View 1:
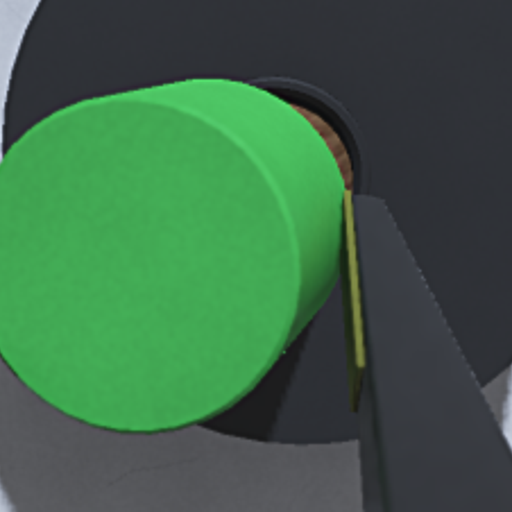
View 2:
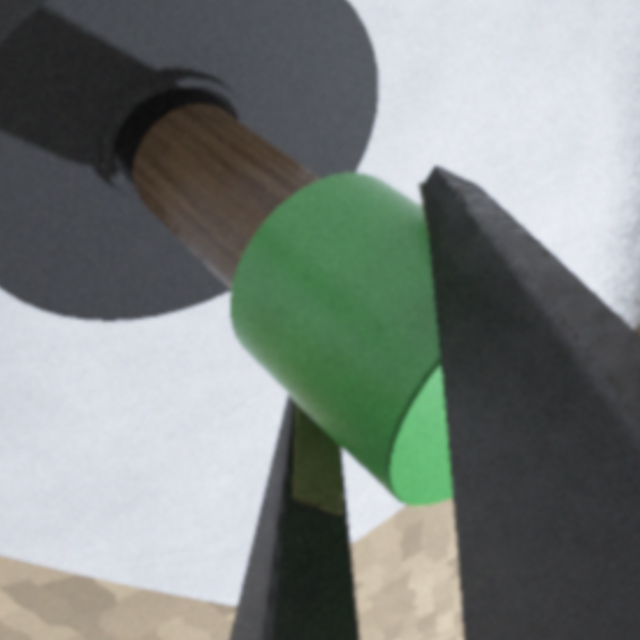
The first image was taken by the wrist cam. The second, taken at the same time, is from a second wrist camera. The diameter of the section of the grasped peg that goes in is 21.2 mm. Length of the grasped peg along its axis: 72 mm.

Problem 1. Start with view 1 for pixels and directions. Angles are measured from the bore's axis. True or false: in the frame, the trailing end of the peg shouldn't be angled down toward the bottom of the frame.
False
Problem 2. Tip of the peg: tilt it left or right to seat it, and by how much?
Left by 13°
